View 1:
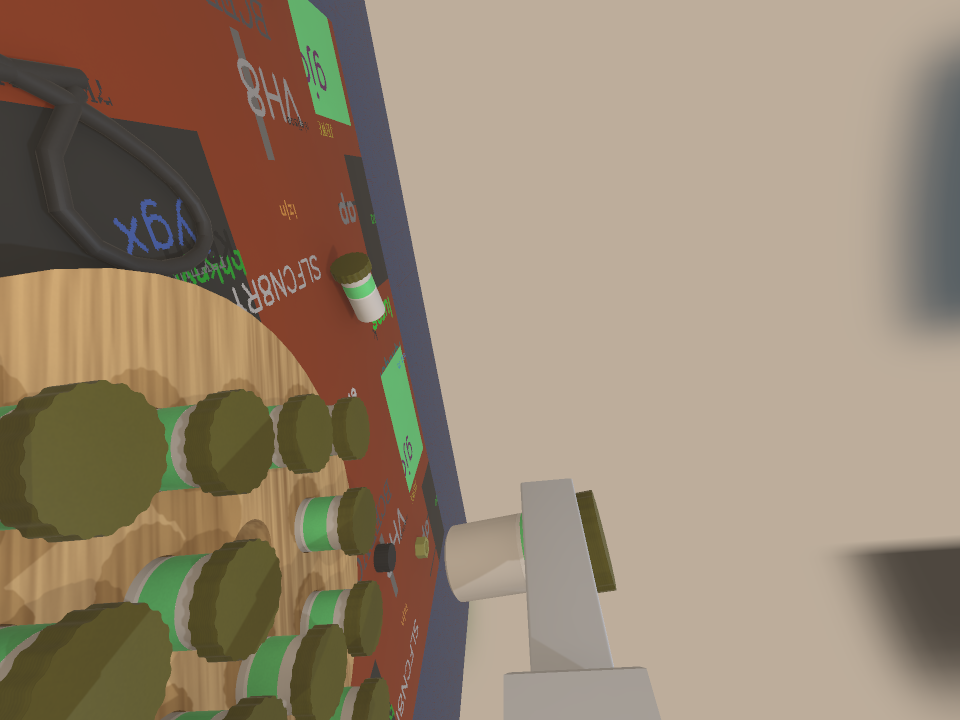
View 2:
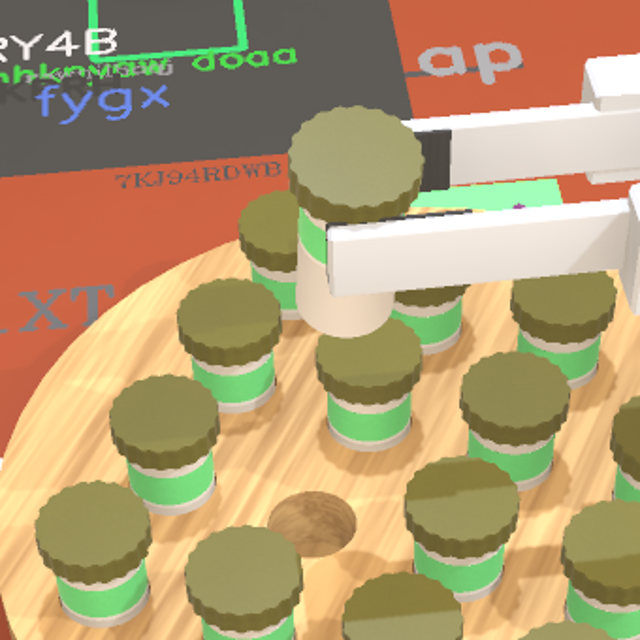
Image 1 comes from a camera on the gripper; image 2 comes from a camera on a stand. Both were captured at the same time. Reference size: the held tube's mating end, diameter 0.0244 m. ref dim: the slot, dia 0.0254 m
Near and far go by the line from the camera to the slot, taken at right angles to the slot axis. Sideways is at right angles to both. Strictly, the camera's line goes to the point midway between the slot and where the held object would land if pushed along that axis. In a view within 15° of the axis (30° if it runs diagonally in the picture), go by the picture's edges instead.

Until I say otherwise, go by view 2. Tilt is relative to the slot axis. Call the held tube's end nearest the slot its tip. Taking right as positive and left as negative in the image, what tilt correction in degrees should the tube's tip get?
3.5°

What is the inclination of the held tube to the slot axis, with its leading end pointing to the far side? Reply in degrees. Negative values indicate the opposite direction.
9.5

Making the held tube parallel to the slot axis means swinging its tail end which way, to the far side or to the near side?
far side

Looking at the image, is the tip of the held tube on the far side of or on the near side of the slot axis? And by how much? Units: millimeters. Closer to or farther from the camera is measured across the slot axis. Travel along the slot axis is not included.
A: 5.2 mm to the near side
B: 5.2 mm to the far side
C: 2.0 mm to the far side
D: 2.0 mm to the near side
C

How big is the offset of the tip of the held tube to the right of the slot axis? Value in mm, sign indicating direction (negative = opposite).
10.3

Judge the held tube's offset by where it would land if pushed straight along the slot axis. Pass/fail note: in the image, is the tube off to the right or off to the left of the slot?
Off to the right
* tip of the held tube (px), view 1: (456, 562)
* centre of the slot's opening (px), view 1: (252, 553)
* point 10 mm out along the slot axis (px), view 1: (276, 552)
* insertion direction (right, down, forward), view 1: [-0.99, 0.11, 0.10]
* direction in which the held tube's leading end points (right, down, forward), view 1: [-0.95, 0.25, 0.20]
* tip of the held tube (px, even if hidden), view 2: (344, 301)
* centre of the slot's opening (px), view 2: (312, 524)
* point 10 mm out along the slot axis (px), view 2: (311, 500)
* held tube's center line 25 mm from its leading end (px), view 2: (350, 233)
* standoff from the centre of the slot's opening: 80.9 mm
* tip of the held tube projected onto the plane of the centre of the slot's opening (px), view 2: (348, 517)
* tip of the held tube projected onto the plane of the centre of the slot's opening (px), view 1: (238, 578)

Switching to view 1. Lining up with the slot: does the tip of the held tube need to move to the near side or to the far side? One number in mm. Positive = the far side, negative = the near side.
6.6

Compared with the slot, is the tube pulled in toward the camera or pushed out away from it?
Pulled in
